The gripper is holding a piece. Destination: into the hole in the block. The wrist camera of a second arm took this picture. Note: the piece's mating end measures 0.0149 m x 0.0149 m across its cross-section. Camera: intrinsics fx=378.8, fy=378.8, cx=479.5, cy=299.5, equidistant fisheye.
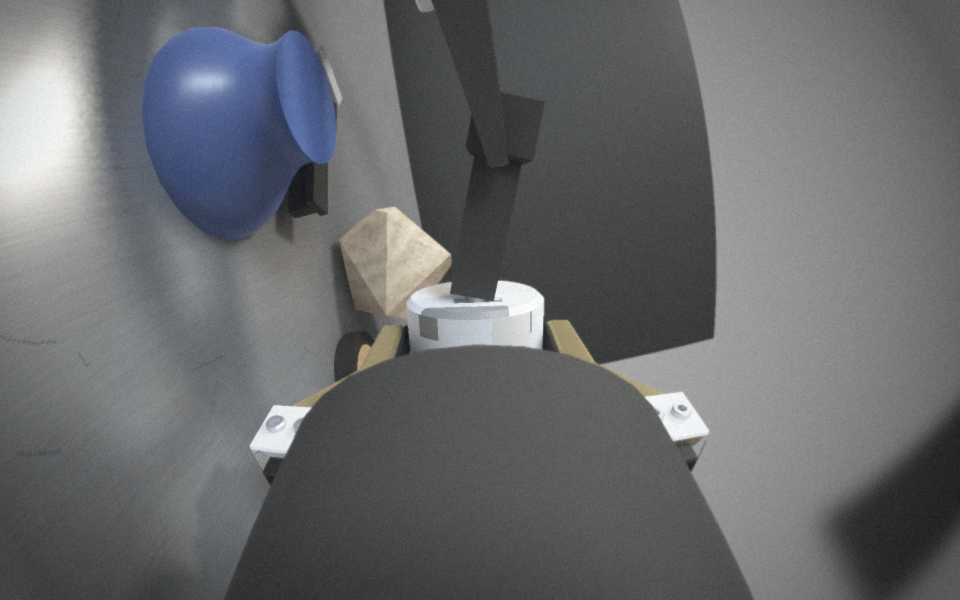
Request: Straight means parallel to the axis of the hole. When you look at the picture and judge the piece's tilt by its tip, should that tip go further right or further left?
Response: The tip should go further right.

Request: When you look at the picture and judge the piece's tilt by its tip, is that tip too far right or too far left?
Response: The tip is too far left.

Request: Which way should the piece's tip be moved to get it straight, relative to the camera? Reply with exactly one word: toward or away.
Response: toward

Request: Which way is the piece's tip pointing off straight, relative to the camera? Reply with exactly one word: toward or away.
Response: away

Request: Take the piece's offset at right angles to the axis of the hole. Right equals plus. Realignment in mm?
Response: 2 mm

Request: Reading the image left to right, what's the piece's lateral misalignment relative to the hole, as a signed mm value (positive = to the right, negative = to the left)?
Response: -2 mm

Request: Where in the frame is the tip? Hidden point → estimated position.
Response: (472, 290)

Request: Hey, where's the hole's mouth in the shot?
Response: (477, 296)

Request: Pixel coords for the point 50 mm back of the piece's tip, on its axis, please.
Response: (499, 147)

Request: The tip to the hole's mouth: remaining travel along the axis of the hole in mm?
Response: 2 mm

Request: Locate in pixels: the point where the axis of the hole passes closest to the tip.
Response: (477, 290)

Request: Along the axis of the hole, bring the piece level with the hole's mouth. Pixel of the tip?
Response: (472, 296)
